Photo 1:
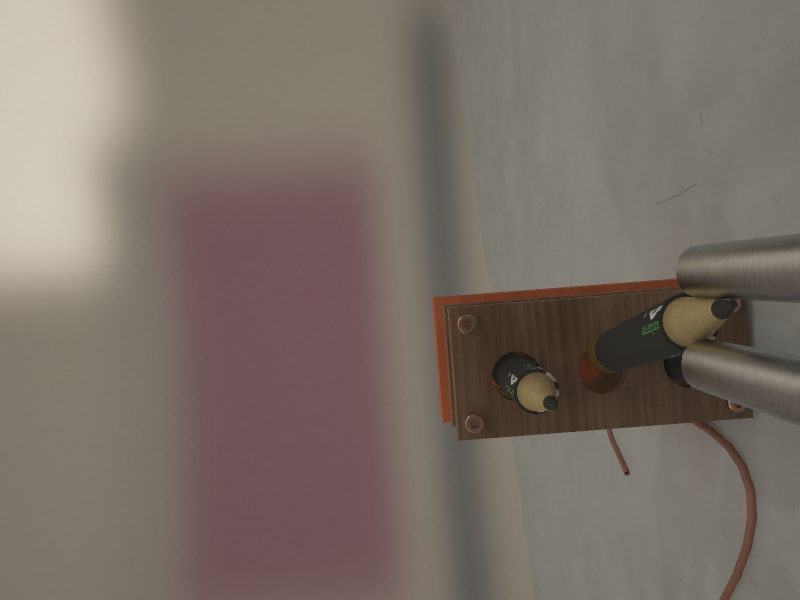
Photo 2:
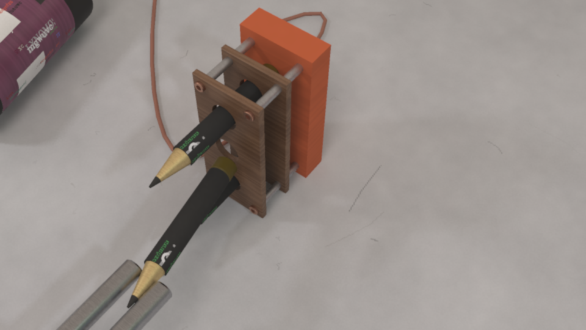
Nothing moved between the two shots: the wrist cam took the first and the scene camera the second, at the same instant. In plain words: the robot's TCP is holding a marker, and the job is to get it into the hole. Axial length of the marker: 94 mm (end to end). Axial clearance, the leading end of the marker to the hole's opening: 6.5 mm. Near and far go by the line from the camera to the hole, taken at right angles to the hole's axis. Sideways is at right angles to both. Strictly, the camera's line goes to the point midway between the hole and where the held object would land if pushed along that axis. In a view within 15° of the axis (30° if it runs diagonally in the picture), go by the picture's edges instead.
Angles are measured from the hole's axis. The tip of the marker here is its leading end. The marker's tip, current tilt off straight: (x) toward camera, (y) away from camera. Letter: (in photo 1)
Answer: y

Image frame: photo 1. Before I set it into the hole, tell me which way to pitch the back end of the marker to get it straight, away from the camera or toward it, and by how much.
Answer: Away from the camera by 7.5°

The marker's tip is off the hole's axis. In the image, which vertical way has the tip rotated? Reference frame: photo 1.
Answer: Down

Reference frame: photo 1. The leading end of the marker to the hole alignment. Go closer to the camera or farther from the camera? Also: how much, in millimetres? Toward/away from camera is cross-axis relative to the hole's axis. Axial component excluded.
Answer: 2.4 mm farther

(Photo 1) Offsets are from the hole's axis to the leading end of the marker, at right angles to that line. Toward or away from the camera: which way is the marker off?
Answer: Toward the camera
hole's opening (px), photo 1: x=602, y=369
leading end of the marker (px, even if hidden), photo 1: x=608, y=353
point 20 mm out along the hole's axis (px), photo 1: x=623, y=378
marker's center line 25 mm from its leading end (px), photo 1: x=629, y=344
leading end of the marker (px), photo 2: x=227, y=163
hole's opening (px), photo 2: x=227, y=150
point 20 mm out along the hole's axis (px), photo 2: x=202, y=174
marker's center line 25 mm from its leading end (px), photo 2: x=204, y=197
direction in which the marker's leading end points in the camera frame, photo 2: [0.43, -0.69, 0.58]
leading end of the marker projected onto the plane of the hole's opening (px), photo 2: x=235, y=155
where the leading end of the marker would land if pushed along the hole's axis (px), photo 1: x=601, y=351
